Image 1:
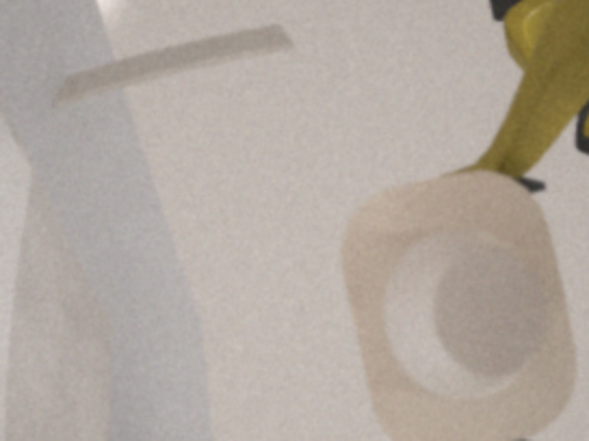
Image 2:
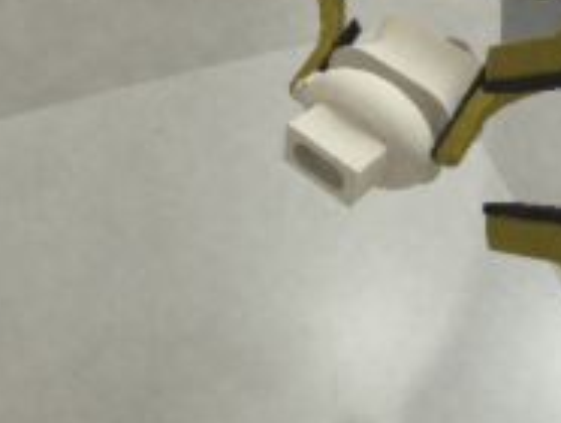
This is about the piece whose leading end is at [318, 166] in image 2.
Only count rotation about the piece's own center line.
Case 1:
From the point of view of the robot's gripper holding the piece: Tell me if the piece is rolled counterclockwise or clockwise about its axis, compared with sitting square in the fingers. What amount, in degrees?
13° counterclockwise

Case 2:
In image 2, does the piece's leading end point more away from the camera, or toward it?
Toward

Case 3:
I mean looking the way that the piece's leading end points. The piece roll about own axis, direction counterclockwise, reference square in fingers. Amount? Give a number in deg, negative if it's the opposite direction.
13

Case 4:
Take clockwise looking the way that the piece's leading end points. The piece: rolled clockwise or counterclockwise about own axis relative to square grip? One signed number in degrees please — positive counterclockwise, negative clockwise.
13
